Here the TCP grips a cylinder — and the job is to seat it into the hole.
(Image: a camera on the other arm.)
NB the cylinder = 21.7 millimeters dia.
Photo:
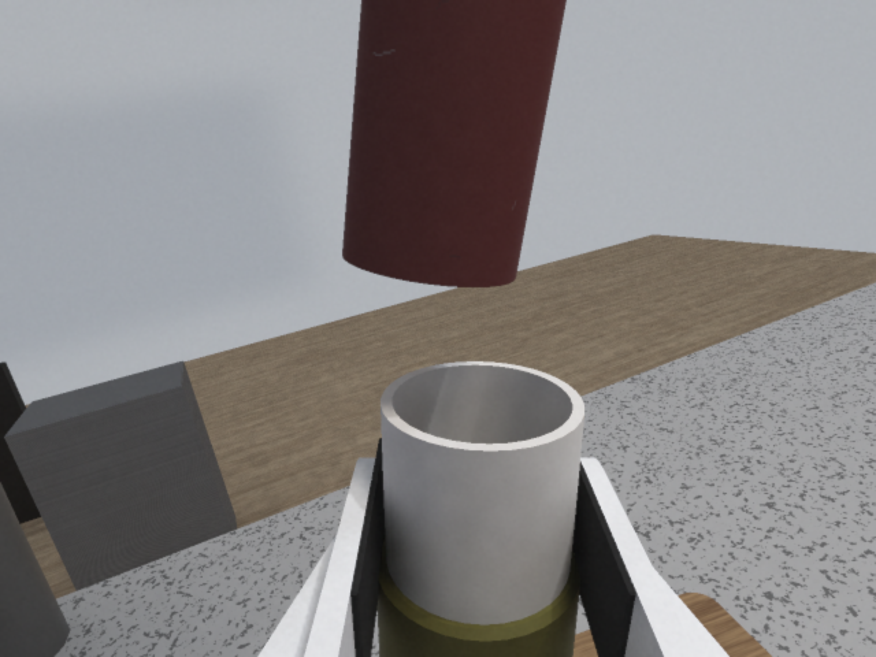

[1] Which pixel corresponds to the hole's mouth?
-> (481, 398)
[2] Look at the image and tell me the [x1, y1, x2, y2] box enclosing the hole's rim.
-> [392, 365, 572, 443]
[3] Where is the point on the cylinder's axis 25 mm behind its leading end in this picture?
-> (458, 42)
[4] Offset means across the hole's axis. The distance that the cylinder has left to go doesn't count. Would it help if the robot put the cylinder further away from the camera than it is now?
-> No
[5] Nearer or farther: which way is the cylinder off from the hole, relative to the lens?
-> Farther
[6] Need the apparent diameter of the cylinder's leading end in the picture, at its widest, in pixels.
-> 175 px
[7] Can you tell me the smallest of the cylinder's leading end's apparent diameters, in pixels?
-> 35 px
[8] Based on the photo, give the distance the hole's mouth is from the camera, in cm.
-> 6.9 cm
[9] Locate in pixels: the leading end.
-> (429, 263)
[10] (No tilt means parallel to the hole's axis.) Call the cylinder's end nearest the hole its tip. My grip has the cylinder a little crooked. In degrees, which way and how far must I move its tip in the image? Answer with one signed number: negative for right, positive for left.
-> -8°
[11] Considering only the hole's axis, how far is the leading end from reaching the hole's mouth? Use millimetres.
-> 16.7 mm
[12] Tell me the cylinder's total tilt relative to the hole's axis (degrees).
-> 8 degrees
